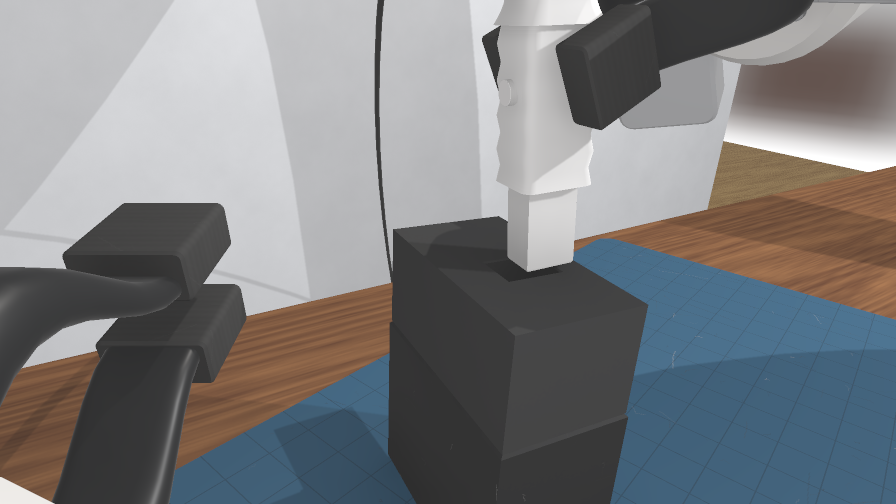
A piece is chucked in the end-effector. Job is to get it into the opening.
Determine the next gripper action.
Swing the piece's upper end 4° to the right, pivoting on its tip. Turn it 3° anticlockwise, as seen from its upper end. Shift the piece 4.2 mm to the left and 3.4 mm nearer to the camera. Then push it straight in.
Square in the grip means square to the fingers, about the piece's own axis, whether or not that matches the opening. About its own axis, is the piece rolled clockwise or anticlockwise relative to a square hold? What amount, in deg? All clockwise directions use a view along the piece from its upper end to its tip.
8° clockwise
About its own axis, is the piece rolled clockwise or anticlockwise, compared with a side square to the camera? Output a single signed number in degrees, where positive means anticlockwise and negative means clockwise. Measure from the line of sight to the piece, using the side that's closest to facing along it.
33
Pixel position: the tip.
(539,260)
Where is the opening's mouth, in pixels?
(522,266)
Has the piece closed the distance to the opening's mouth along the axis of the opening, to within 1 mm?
Yes
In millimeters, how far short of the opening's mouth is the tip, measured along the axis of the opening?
1.0 mm
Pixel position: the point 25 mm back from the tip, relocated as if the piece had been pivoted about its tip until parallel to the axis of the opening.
(551,164)
